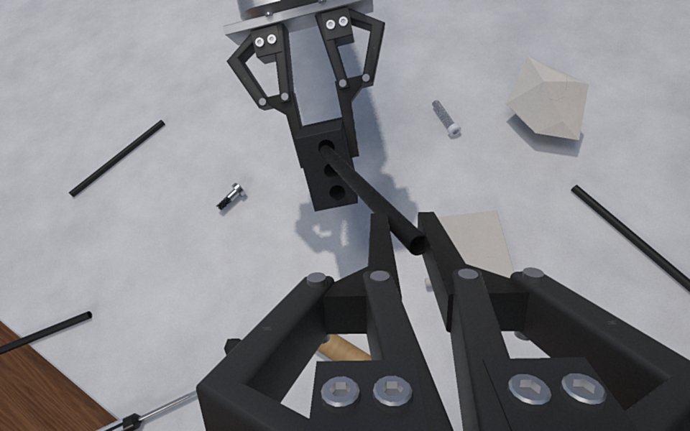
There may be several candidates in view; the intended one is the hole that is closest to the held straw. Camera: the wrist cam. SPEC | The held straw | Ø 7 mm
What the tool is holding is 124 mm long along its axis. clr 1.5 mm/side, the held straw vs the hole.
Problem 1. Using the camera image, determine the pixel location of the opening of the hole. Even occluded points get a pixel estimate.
[326, 147]
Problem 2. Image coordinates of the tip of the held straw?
[325, 151]
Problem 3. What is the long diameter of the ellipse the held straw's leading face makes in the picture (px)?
12
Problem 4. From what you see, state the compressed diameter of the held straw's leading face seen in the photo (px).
11
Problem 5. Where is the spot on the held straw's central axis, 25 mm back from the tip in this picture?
[336, 162]
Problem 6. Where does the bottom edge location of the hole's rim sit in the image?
[326, 156]
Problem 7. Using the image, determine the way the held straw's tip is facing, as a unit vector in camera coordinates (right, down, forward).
[-0.27, -0.37, 0.89]
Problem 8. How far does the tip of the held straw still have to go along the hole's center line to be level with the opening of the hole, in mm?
Unclear when looking along the axis: roughly 0 to 21 mm. A look from the side would help.
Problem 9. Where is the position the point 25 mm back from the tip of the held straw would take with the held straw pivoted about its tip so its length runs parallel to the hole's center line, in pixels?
[322, 162]
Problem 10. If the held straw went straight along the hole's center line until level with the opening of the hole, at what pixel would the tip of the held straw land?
[326, 148]
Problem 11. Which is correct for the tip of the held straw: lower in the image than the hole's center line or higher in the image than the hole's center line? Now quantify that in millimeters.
0.3 mm lower
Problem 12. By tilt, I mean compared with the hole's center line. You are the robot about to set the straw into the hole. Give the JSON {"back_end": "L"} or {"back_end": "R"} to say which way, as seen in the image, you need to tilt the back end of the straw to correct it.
{"back_end": "L"}
